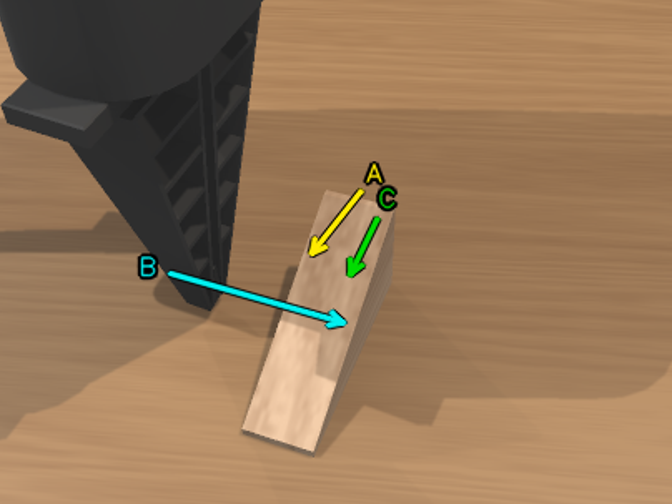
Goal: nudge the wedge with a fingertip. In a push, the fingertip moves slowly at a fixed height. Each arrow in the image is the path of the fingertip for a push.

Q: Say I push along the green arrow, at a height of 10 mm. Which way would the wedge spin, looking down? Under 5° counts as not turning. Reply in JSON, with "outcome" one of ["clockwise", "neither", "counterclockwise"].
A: {"outcome": "neither"}
